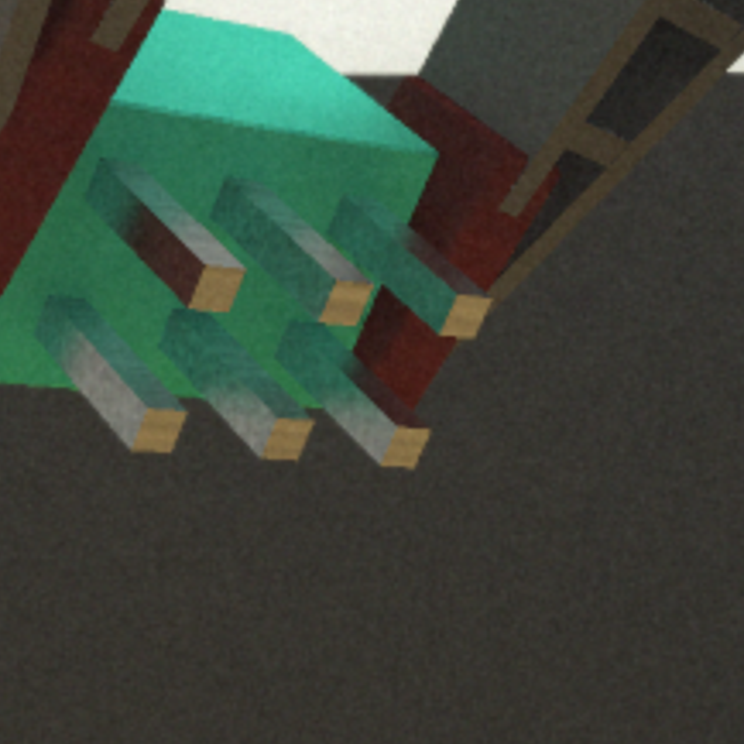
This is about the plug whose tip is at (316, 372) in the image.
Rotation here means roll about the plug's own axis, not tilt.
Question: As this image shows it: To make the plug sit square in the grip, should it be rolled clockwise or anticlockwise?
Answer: Clockwise
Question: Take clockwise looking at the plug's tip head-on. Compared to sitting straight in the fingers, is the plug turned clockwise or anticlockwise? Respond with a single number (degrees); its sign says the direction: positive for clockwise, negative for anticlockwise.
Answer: -11
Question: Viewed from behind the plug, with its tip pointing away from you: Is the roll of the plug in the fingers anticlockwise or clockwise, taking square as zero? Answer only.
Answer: Clockwise
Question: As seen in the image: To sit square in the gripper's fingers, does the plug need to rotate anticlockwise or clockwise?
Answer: Clockwise
